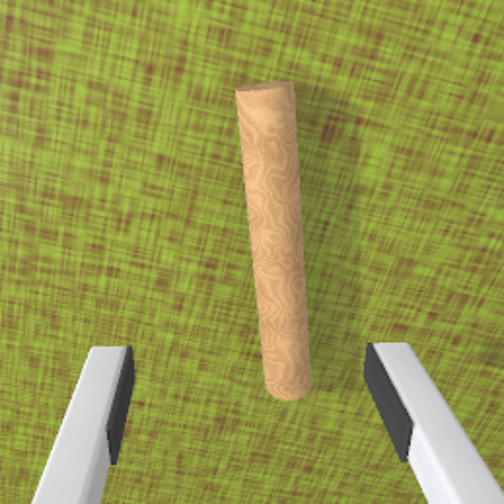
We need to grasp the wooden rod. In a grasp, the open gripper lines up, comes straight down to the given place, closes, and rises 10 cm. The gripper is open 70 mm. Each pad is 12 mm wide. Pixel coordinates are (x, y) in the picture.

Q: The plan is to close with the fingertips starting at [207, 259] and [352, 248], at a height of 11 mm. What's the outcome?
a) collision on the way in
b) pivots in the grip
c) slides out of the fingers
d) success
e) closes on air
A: d
